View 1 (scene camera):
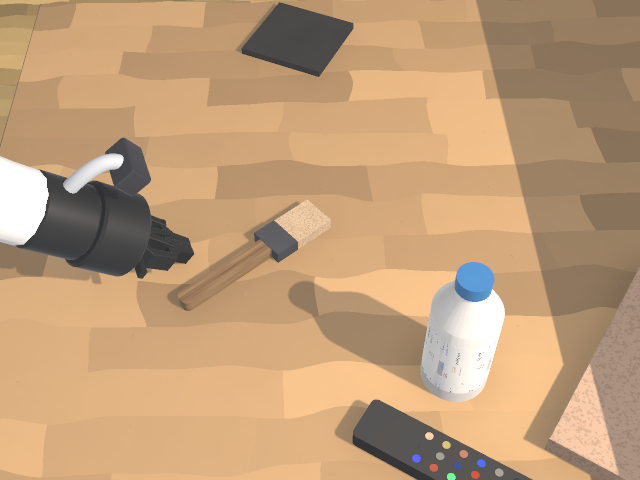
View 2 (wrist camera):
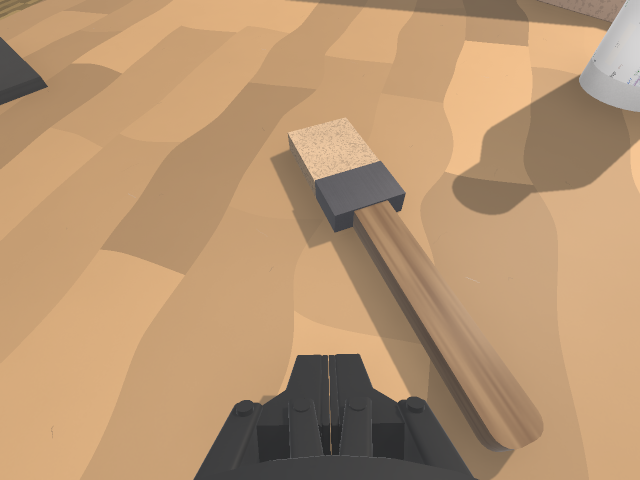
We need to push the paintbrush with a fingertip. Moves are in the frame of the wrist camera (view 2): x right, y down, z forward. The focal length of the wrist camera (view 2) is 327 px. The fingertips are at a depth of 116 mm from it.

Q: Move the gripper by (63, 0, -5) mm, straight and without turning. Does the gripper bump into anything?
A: Yes
